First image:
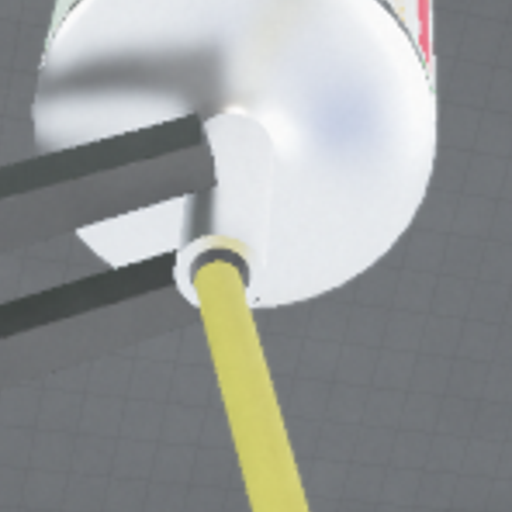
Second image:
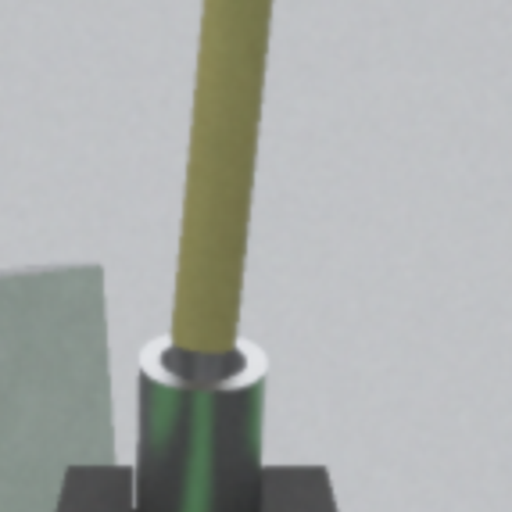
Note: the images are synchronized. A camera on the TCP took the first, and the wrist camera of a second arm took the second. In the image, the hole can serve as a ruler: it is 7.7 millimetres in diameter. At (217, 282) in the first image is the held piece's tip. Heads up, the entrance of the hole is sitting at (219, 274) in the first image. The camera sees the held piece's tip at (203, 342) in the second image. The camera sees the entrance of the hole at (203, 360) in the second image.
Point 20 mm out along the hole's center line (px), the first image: (209, 366)
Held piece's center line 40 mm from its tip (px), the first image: (271, 478)
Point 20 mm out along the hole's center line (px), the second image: (212, 143)
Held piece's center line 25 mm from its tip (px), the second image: (232, 51)
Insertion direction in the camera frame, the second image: [-0.04, 0.88, 0.47]
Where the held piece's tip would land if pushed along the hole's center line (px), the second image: (202, 361)
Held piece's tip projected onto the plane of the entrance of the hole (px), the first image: (218, 274)
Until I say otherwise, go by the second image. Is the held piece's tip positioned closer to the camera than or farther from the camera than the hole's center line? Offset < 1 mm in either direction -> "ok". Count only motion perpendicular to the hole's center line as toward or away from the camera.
ok
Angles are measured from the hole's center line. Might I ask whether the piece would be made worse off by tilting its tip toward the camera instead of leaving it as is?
Yes
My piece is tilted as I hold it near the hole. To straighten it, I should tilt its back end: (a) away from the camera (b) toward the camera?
b
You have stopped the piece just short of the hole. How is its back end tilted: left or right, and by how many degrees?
Right, 3°
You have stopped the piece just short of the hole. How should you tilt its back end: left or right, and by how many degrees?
Left, 3°
